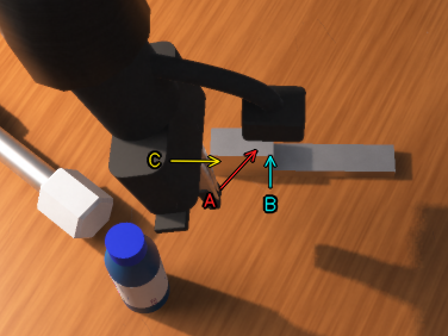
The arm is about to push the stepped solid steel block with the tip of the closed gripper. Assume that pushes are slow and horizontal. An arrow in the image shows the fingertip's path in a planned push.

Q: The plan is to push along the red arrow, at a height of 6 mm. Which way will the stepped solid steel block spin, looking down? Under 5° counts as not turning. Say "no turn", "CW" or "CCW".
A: CW
